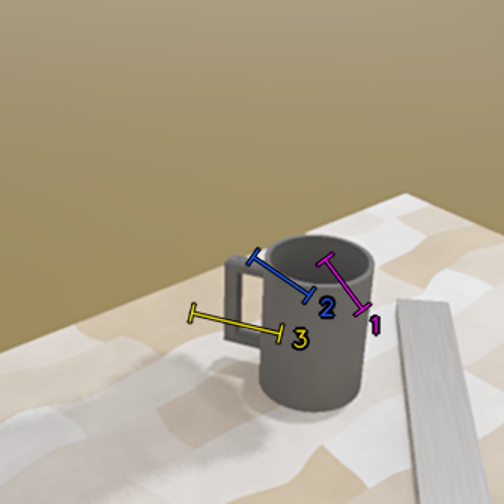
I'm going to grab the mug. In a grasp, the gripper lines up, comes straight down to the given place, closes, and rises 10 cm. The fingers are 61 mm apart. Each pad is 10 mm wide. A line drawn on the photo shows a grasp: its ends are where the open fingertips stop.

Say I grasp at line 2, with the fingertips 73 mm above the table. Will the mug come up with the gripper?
Yes
